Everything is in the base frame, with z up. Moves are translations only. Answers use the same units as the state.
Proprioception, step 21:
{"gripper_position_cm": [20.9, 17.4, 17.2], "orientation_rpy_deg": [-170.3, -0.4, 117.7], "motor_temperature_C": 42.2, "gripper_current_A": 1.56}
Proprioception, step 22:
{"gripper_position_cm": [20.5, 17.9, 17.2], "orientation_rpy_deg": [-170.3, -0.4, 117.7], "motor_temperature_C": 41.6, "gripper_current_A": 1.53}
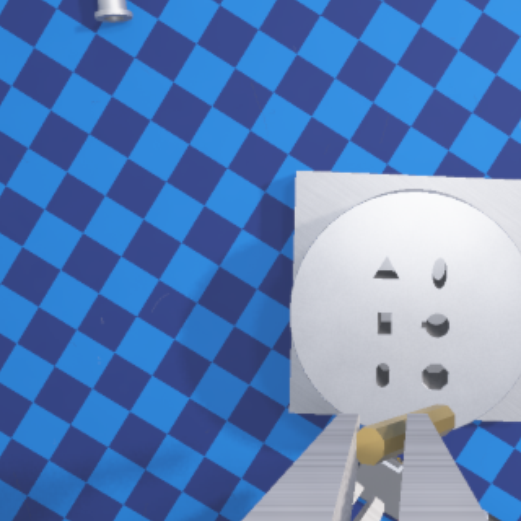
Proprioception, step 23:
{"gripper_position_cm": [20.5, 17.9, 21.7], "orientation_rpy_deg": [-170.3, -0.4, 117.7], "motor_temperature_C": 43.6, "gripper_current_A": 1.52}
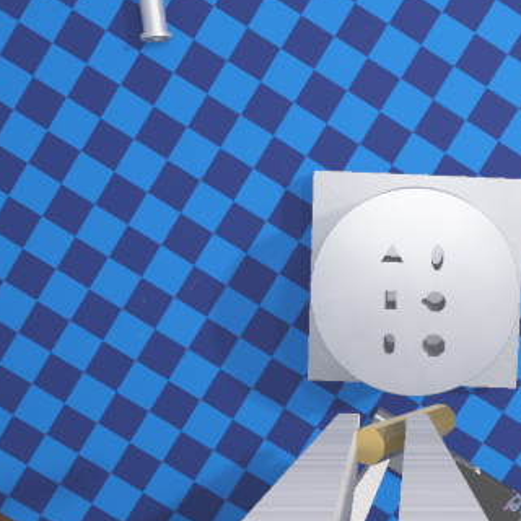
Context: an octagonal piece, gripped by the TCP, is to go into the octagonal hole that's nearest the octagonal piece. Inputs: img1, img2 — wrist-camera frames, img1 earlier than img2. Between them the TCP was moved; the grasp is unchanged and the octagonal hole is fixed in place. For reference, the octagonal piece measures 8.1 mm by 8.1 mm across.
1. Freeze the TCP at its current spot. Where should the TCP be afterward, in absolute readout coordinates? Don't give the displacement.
[20.5, 17.9, 21.7]
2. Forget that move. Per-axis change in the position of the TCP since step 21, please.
[-0.4, 0.5, 4.5]
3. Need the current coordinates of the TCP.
[20.5, 17.9, 21.7]
